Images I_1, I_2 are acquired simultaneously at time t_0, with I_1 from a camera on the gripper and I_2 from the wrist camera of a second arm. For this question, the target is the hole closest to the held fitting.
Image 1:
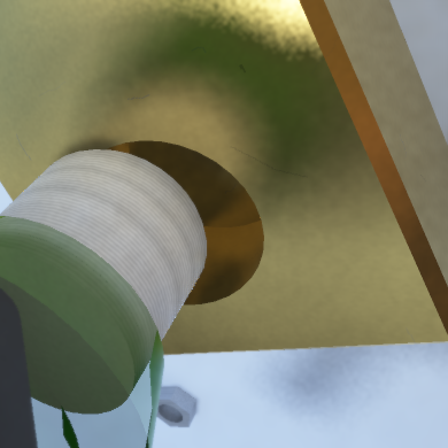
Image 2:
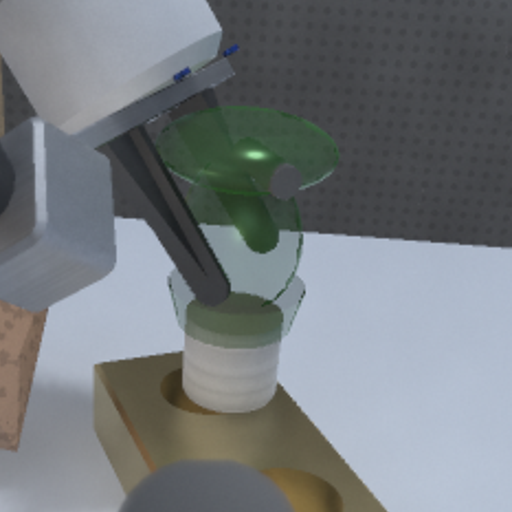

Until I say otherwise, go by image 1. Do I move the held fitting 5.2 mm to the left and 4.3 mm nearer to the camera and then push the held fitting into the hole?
No. That move goes the wrong way. Move the held fitting 5.2 mm to the right and 4.3 mm nearer to the camera. Then slide it straight in.
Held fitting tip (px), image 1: [115, 227]
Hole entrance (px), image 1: [157, 229]
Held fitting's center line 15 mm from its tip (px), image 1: [70, 284]
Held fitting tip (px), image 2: [228, 388]
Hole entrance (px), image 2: [207, 388]
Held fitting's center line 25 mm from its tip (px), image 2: [234, 316]
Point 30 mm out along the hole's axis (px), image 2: [212, 301]
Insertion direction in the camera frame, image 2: [-0.05, 0.88, 0.48]
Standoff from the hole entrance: 0.2 mm
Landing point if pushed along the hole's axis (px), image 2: [228, 389]
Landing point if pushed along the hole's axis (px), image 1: [116, 227]
